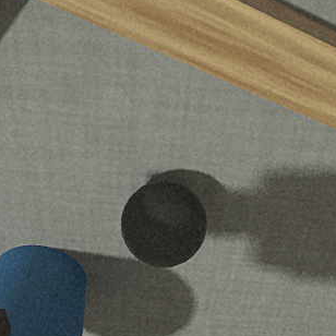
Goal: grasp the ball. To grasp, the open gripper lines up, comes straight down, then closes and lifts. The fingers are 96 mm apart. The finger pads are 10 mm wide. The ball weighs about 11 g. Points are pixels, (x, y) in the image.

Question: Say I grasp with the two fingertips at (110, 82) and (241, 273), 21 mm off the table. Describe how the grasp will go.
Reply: A finger catches its edge, and pushes it aside.
